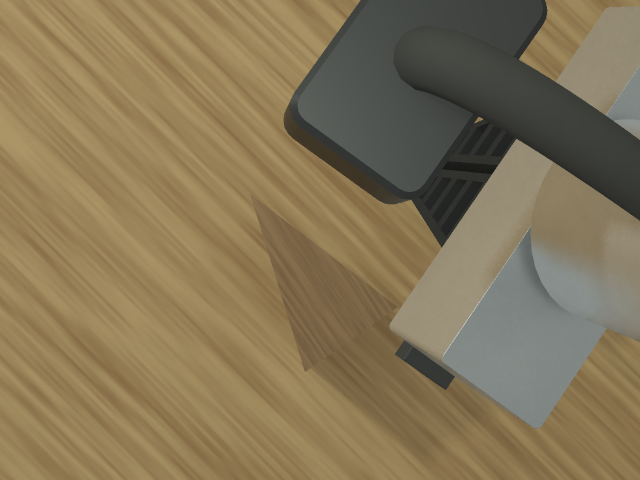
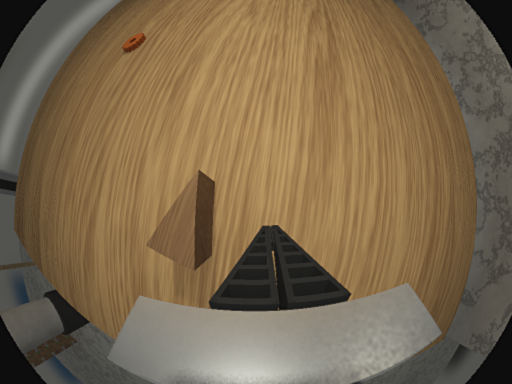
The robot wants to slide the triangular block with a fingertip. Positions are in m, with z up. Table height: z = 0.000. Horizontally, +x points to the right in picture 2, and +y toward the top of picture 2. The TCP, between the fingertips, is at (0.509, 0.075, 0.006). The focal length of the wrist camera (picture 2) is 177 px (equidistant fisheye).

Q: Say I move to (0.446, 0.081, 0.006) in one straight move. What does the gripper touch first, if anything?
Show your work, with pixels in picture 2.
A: Path of the gripper's tip: (270, 229) to (194, 221)
Height above the table: 0.006 m to 0.006 m
After 0.030 m, a finger hits the triangular block at (194, 270).
Answer: The triangular block
